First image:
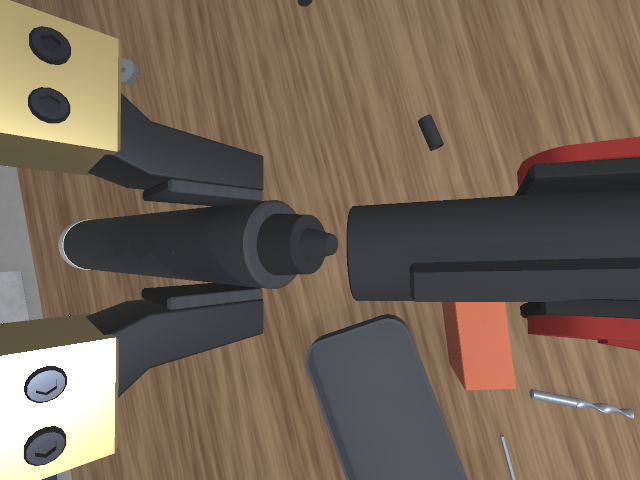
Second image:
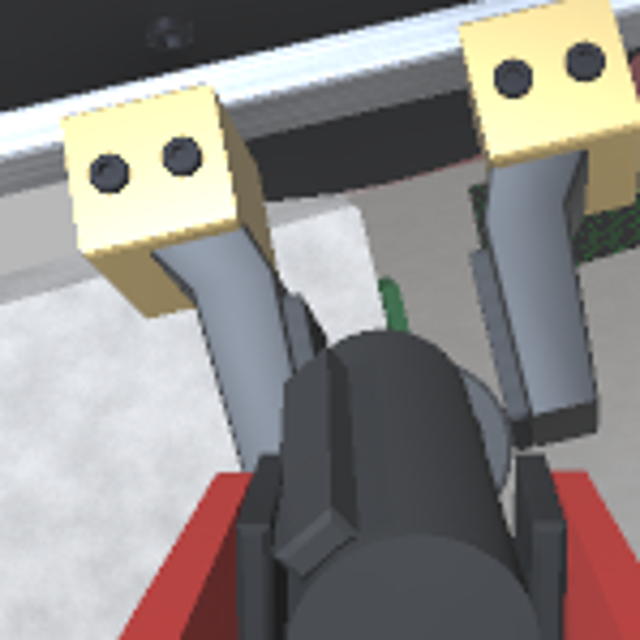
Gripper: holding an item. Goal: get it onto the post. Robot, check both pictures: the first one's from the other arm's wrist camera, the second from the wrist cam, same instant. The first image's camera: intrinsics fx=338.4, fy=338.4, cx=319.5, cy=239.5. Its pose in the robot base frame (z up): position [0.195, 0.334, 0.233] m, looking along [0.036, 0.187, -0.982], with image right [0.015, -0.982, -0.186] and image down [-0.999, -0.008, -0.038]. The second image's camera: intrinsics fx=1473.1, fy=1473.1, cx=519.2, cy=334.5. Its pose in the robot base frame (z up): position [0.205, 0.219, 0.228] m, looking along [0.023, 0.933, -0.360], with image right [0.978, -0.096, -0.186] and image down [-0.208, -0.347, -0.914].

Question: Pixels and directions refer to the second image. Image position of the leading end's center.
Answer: (382,411)

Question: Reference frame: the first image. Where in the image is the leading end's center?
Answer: (353,253)

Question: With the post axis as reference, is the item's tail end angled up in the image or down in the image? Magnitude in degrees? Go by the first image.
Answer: Up, 2°

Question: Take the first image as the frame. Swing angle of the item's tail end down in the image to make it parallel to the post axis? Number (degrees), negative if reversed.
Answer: 2

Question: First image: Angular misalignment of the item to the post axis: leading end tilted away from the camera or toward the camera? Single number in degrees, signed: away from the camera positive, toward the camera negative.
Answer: -23

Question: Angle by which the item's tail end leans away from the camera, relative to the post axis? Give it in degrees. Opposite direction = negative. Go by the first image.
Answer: 23

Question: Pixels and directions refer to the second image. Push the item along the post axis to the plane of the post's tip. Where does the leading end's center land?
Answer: (389,413)

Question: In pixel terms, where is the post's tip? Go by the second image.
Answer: (413,448)

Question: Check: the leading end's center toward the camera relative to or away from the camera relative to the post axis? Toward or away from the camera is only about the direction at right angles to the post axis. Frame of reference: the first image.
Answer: Toward

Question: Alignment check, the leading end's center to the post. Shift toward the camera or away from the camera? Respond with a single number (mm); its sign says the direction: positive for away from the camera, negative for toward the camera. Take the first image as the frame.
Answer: 3.6

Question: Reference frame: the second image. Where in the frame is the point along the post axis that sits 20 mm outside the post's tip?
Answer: (396,447)

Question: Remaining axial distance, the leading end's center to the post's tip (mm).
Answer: 6.7 mm

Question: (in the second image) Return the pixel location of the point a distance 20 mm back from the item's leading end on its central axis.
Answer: (394,501)

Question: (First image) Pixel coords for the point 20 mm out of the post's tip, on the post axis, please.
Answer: (443,244)

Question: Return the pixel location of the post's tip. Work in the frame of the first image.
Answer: (332,244)

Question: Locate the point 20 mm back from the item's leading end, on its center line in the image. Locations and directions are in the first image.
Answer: (486,249)

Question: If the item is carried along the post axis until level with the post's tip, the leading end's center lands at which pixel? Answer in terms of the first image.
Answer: (320,252)

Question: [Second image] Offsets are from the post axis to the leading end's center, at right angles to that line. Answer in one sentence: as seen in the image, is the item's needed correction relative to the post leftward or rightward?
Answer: Its needed correction is rightward.

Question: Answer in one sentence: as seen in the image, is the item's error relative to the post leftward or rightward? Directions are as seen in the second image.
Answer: Its error is leftward.
